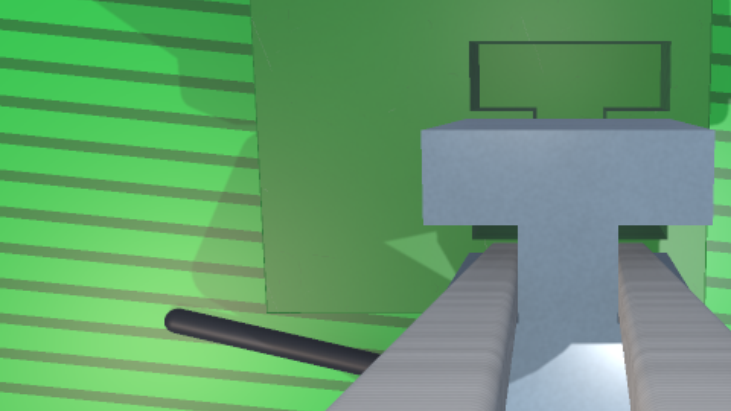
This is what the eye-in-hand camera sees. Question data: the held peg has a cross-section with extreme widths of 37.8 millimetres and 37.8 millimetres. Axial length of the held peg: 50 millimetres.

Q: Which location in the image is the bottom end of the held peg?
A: (568, 218)
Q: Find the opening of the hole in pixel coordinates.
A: (570, 142)
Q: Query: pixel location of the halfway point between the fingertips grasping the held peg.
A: (568, 259)
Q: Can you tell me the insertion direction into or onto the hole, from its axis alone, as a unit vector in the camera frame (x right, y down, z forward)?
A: [0.00, -0.15, 0.99]
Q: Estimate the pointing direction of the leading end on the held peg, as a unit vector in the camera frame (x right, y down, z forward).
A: [0.00, -0.13, 0.99]
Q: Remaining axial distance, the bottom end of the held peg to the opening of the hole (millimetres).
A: Unclear from nearly end-on: roughly 0 to 15 mm. A side view would help.
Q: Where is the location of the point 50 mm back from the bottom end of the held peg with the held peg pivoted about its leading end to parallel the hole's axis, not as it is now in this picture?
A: (567, 282)
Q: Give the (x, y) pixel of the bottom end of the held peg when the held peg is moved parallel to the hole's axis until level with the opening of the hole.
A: (568, 212)
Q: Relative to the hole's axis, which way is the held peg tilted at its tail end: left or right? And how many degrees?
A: 0°
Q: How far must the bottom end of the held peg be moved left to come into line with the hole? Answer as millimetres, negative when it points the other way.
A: -0.4
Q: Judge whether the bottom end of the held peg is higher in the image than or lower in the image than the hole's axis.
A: lower
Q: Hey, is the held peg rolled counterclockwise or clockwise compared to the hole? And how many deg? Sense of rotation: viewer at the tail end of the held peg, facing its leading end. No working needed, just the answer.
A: 0°
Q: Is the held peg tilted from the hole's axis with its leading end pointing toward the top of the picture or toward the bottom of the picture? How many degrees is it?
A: down, 1°
